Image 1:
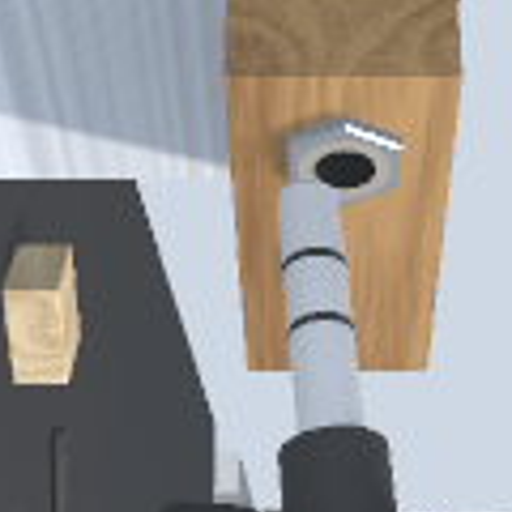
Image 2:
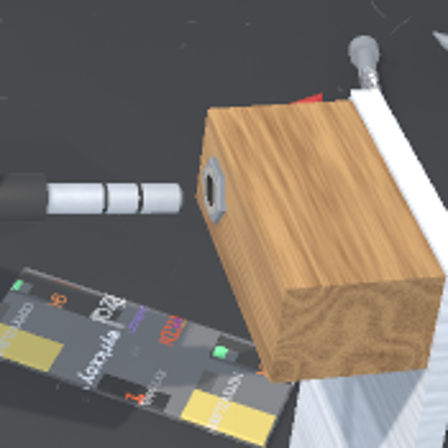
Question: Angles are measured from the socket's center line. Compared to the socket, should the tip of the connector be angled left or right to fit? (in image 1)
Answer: Right.
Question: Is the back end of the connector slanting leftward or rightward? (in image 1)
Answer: It slants rightward.
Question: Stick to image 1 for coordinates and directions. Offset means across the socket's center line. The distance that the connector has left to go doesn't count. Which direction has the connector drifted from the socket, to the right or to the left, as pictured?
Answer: It has drifted to the left.
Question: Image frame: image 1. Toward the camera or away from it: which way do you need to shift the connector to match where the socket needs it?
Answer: Away
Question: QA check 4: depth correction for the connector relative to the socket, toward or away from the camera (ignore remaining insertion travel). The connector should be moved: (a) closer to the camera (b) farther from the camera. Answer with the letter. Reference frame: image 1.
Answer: b
